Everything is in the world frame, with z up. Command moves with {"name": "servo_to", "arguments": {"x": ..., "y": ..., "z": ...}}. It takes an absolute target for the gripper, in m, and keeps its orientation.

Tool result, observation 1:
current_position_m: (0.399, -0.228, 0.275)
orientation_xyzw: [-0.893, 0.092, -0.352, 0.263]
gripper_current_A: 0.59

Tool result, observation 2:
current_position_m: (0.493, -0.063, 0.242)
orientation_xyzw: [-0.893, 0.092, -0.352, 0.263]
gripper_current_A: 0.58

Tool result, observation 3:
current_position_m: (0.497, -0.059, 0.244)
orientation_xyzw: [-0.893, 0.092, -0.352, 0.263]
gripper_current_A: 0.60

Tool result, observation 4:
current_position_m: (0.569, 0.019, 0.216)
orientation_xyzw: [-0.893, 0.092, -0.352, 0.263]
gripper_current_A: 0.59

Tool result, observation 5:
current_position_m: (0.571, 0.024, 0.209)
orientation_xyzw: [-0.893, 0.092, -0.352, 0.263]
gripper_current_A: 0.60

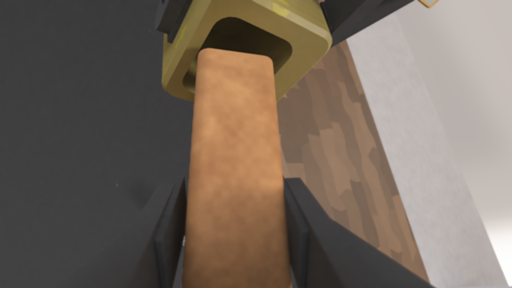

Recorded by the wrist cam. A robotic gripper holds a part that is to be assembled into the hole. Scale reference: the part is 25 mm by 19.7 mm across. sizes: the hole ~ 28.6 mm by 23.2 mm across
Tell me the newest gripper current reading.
0.60 A

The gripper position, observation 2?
(0.493, -0.063, 0.242)

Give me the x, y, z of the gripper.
(0.571, 0.024, 0.209)
